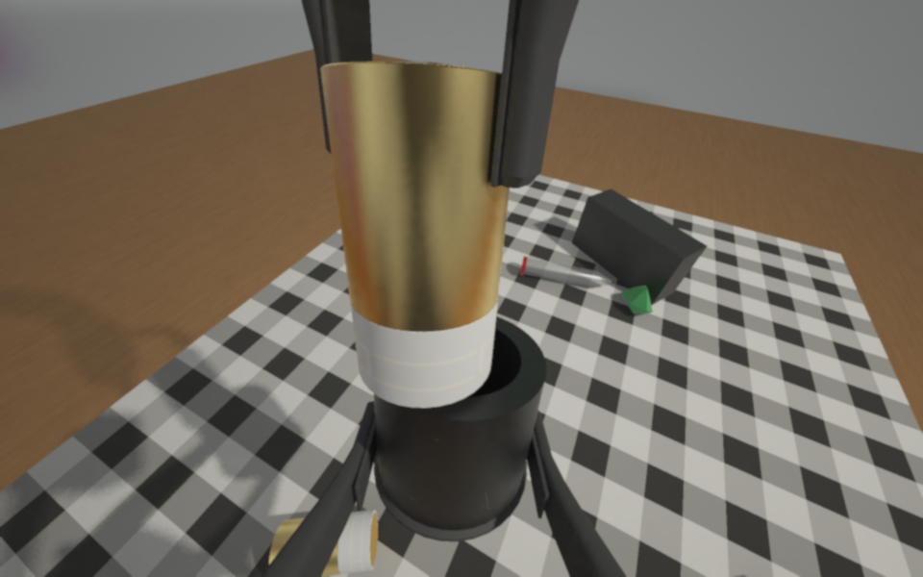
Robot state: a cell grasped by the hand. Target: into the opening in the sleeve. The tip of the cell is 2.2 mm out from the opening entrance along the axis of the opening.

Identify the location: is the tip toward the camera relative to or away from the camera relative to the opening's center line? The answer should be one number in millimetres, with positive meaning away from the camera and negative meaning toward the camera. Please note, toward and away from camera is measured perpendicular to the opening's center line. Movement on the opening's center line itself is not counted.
-6
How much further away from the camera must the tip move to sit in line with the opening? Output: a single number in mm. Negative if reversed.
6
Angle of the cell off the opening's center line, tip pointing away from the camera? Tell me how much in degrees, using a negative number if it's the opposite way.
1
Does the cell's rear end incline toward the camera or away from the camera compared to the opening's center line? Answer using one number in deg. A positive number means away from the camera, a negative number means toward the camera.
-1
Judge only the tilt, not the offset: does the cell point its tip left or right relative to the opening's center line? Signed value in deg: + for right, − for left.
1
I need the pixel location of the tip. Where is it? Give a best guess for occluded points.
(426, 358)
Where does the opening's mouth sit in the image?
(459, 351)
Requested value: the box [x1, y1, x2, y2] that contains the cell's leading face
[358, 322, 490, 408]
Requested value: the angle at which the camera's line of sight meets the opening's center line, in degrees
53°
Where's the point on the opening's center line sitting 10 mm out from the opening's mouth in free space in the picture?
(462, 321)
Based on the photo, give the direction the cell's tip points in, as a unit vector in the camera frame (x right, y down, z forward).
[-0.04, 0.89, 0.46]
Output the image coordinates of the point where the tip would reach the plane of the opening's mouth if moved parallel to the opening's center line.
(425, 365)
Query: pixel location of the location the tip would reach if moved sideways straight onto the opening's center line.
(460, 345)
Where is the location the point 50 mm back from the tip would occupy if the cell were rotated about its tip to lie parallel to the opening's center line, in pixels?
(431, 145)
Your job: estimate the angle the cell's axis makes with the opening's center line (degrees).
2°
